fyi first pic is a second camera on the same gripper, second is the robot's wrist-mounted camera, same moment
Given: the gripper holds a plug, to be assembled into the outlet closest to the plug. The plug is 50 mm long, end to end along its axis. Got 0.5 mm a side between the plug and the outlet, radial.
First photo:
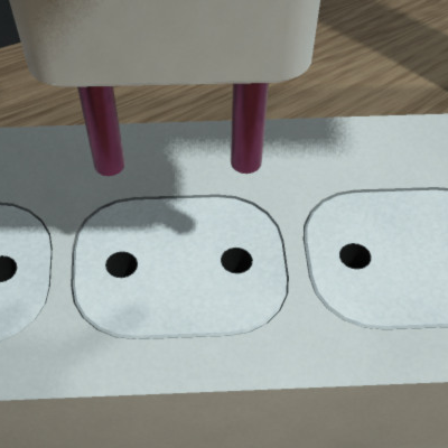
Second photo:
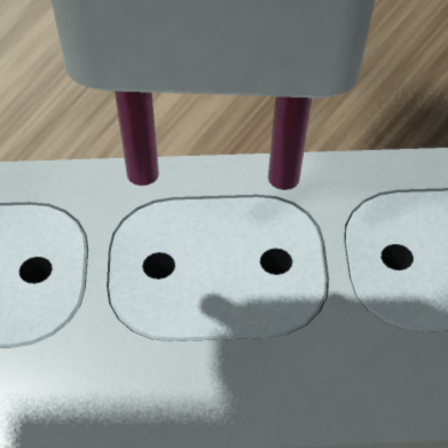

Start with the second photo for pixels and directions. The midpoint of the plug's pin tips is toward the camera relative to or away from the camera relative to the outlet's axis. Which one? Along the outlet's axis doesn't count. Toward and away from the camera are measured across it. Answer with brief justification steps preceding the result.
The second photo: tip at (213, 178), outlet at (217, 263)
The first photo: tip at (177, 165), outlet at (179, 262)
Let g be the gap along the axis, d the offset away from the second photo's camera, and s the offset to the right in the second photo
s ≈ 0.0 mm
In the second photo it looks 11.5 mm out along the axis: 0.58 g + 0.81 d = 11.5
In the first photo it looks 13.5 mm out along the axis: 0.58 g - 0.81 d - 0.03 s = 13.5
Solving: g = 21.6 mm, d = -1.2 mm
Answer: Toward

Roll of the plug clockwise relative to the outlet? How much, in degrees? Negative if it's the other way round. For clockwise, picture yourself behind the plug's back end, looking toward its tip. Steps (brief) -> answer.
Across its tip, its midline runs from (127, 175) to (298, 180)
Matched to the outlet, that would run from (127, 179) to (298, 177)
So it's rolled about 3° clockwise
Answer: 3

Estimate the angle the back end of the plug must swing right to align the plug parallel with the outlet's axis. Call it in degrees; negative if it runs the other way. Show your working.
Tip at (213, 178)
20 mm back along its center line: (214, 53)
If it were straight, that would be at (207, 54)
The difference has a component of 6.2 px right
At about 8.98 px/mm, that's 6.2 / 8.98 = 0.7 mm
Its back end leans asin(0.7 / 20) = 2° that way, so its tip points left
Answer: -2
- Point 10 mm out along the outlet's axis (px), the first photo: (178, 224)
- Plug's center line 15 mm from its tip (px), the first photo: (172, 79)
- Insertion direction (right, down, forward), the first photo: [-0.01, 0.49, 0.87]
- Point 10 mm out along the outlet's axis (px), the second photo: (215, 224)
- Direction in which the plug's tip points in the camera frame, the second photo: [-0.04, 0.50, 0.87]
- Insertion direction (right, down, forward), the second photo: [-0.01, 0.49, 0.87]
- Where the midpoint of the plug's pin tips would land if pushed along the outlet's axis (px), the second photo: (217, 270)
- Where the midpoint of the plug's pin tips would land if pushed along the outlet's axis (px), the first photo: (179, 256)
